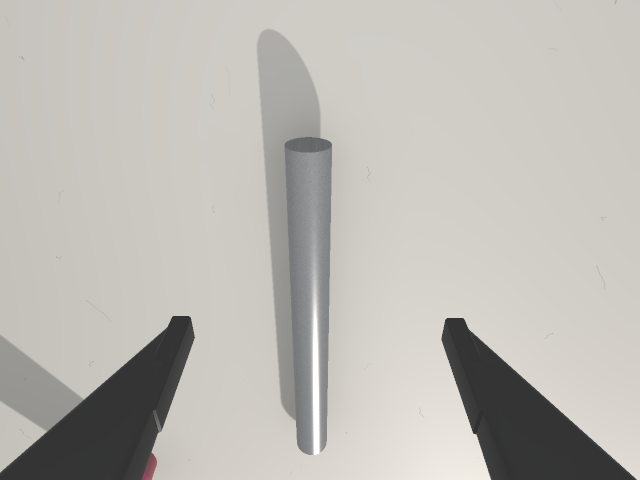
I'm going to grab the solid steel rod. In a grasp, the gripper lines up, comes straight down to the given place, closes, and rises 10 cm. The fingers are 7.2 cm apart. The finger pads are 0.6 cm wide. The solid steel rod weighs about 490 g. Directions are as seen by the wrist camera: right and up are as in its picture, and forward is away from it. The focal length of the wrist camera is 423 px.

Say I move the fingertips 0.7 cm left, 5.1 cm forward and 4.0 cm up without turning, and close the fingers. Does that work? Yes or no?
No

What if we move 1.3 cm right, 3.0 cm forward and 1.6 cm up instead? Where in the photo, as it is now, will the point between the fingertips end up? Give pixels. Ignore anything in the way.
(353, 266)

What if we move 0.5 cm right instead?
(336, 327)
